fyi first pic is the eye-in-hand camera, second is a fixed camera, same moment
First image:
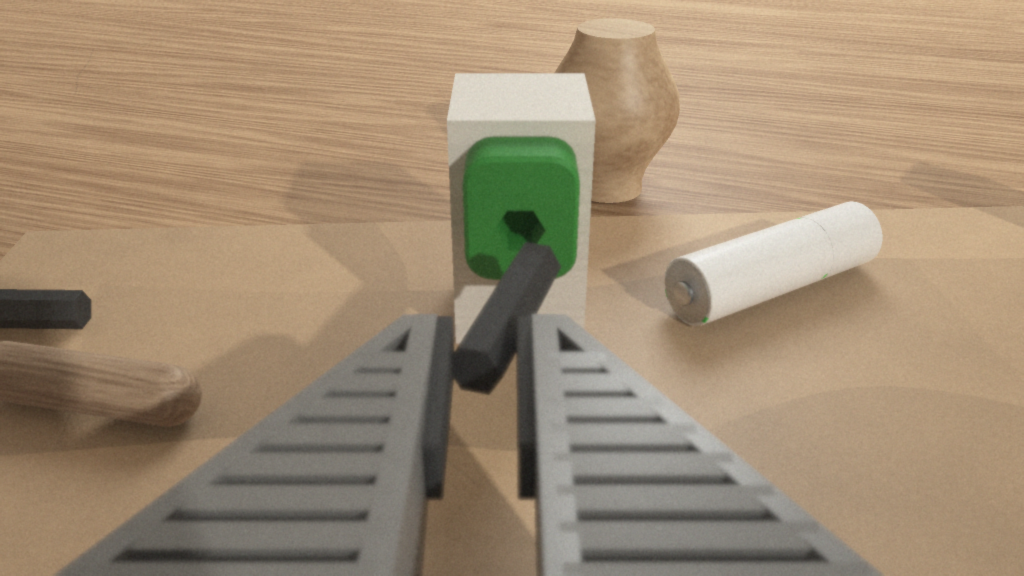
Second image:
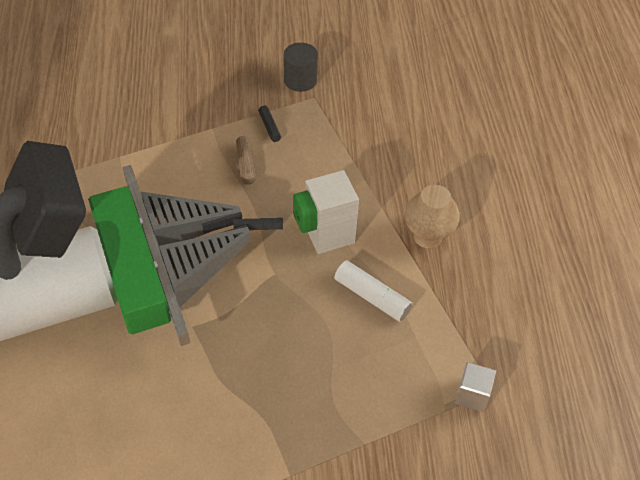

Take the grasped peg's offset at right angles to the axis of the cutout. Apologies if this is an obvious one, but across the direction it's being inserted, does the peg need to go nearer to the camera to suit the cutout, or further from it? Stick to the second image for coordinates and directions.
further
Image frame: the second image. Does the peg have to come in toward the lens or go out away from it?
out
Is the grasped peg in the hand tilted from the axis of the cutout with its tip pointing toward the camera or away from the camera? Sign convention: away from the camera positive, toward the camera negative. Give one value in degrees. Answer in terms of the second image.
-9.6
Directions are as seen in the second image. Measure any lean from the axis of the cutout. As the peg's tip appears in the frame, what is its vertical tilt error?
Tip tilted down
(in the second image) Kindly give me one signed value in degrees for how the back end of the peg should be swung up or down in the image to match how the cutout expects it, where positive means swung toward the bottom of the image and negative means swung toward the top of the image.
+14.2°
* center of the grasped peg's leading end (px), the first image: (537, 262)
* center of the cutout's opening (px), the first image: (520, 230)
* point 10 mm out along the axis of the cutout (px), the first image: (520, 259)
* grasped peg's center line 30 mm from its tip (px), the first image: (475, 369)
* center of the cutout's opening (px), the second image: (297, 215)
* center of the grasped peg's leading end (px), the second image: (282, 223)
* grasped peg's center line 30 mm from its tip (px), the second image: (234, 224)
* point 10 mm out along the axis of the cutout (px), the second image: (282, 219)
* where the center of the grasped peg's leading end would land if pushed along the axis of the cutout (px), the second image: (299, 218)
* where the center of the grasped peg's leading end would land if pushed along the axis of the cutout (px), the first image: (535, 231)
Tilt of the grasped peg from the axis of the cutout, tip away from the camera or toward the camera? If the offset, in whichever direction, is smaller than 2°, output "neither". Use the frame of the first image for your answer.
neither
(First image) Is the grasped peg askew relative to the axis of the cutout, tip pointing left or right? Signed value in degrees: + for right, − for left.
+17.0
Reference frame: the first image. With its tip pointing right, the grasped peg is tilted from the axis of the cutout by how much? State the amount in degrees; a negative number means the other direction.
+17.0
